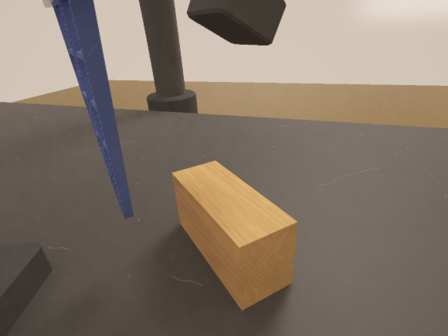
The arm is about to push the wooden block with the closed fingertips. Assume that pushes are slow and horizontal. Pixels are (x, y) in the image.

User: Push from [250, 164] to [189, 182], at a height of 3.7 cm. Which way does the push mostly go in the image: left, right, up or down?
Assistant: left

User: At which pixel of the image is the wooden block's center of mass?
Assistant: [226, 222]

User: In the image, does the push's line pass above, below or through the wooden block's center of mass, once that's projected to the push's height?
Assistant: Above it

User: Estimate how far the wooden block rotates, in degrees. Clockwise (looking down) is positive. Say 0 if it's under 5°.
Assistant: -28
